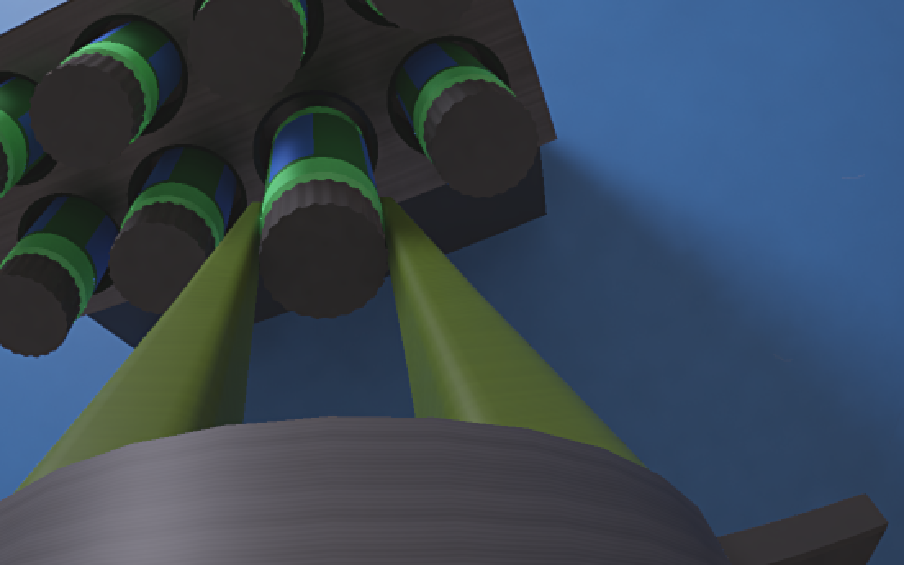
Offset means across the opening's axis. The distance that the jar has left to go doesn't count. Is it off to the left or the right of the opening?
right

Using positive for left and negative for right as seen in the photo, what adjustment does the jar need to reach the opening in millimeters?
+0.8 mm

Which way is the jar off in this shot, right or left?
It's off to the right.

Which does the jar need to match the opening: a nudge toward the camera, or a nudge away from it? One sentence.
It needs a nudge away from the camera.

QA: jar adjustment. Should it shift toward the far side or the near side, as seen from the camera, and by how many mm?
Far side, 0.8 mm

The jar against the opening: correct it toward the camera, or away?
away
